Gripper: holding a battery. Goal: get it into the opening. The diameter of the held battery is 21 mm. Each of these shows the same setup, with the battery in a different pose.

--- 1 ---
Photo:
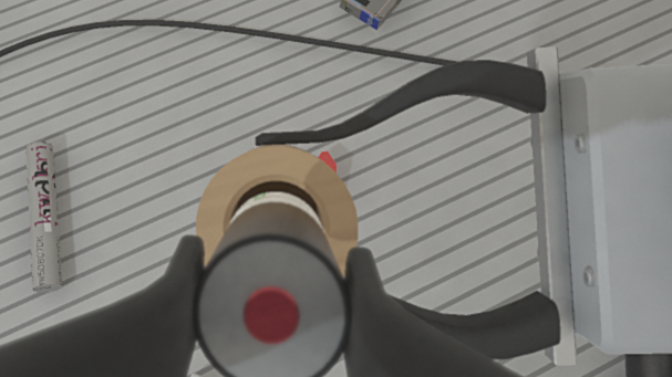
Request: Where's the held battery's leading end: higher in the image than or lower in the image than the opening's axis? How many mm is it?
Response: 0.0 mm
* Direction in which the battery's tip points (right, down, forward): [0.09, 0.03, 1.00]

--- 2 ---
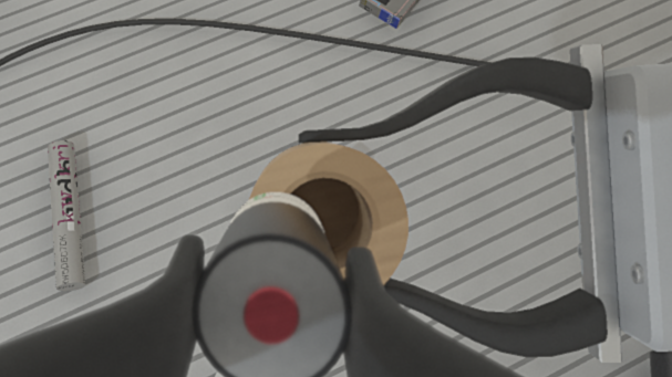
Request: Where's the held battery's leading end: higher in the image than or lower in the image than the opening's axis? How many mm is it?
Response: Lower, 0.7 mm
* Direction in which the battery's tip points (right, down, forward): [0.09, 0.03, 1.00]

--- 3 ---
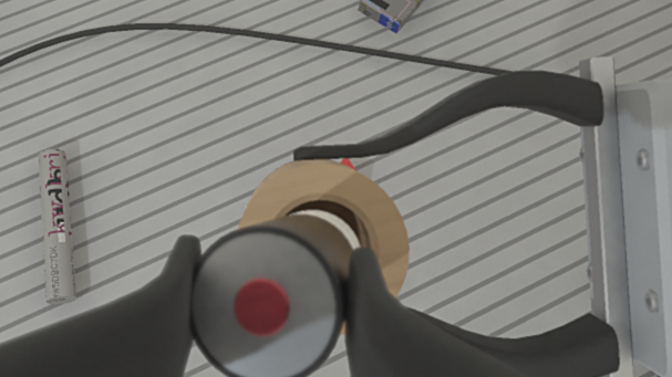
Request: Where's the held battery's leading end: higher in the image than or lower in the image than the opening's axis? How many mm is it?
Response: Lower, 0.1 mm
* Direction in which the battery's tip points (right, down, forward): [0.22, 0.10, 0.97]

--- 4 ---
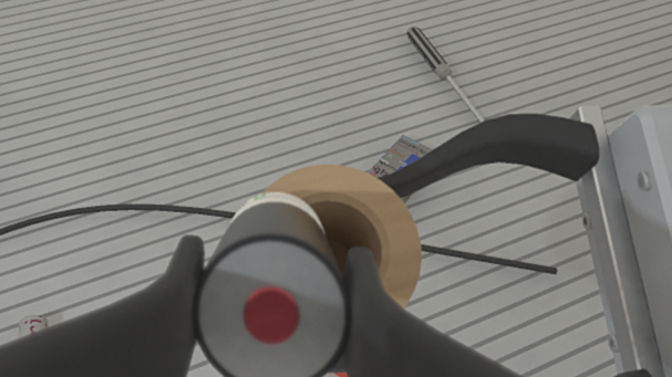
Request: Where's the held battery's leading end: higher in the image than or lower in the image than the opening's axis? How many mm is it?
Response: Higher, 1.0 mm
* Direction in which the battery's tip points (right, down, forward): [0.09, 0.03, 1.00]

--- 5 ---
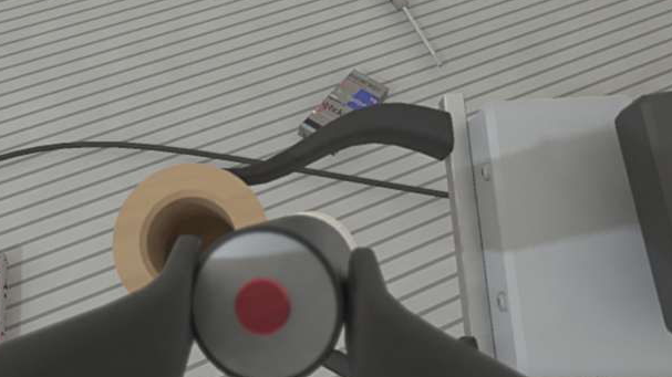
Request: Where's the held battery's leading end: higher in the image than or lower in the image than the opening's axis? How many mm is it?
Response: Lower, 6.8 mm
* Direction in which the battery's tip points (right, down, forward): [0.21, 0.10, 0.97]

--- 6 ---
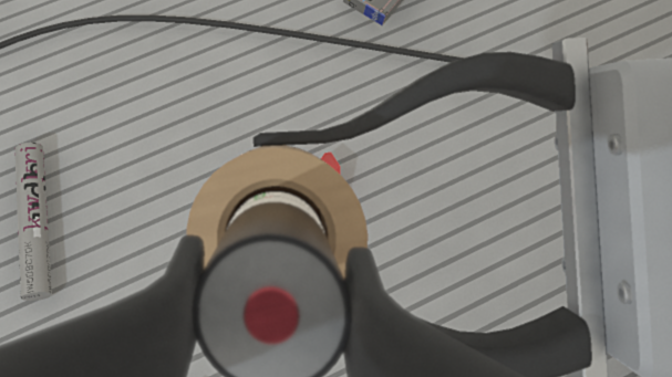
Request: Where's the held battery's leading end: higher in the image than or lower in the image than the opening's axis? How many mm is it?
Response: Lower, 0.1 mm
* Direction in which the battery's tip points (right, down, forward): [0.09, 0.03, 1.00]

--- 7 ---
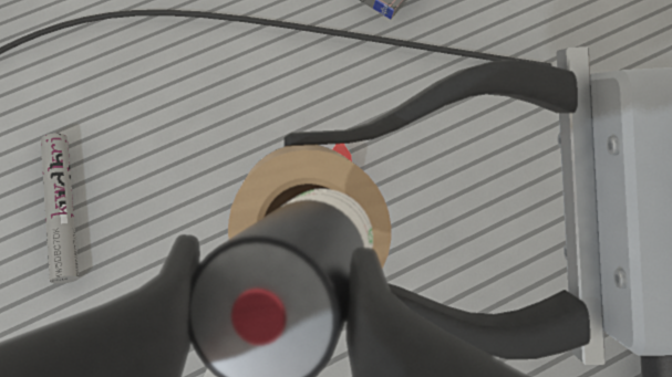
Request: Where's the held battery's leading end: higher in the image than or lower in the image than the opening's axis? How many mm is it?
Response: Higher, 2.1 mm
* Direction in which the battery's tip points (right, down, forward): [0.26, 0.01, 0.97]
